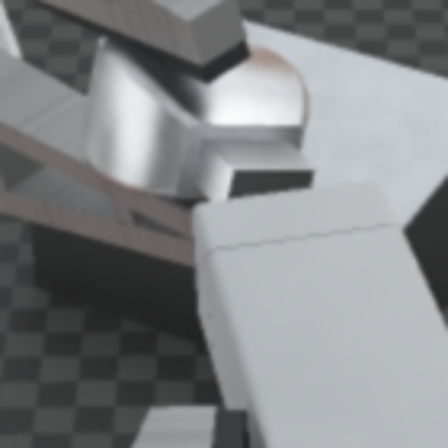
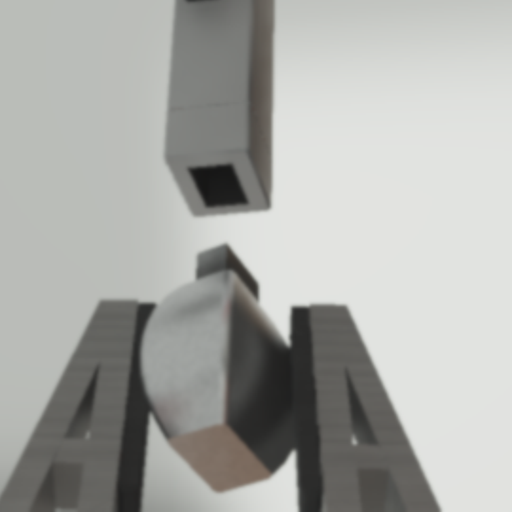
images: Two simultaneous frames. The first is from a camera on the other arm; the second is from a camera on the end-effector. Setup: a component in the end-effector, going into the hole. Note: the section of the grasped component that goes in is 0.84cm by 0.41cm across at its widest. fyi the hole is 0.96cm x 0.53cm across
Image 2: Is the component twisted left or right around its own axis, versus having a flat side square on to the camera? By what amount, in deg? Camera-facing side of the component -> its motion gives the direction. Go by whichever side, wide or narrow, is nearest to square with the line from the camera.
left, 31 degrees
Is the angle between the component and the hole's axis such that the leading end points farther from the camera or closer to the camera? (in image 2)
farther
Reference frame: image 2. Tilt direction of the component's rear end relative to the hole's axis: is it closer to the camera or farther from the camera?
closer
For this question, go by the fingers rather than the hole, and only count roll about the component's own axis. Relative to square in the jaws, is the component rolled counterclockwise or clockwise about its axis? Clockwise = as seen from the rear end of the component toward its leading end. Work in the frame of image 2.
counterclockwise
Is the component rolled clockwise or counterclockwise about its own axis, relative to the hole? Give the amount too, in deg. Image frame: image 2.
counterclockwise, 17 degrees
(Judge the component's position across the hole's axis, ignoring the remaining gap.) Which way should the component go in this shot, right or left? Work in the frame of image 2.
It should go left.
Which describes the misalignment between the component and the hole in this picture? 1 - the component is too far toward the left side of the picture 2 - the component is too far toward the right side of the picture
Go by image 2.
2
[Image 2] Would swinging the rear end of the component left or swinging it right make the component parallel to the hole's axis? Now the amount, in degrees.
right, 1 degree
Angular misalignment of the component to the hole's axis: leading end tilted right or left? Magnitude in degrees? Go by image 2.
right, 1 degree
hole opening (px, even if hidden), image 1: [289, 247]
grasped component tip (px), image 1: [269, 190]
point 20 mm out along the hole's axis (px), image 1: [244, 126]
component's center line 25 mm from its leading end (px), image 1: [159, 79]
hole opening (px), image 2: [218, 186]
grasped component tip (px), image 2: [228, 267]
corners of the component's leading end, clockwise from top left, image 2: [198, 252], [227, 242], [258, 282], [230, 291]
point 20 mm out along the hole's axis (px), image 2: [213, 332]
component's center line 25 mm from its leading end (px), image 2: [220, 443]
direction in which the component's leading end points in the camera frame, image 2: [0.04, -0.63, 0.78]
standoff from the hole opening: 11.3 mm
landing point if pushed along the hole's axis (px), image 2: [231, 187]
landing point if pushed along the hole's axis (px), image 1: [296, 261]
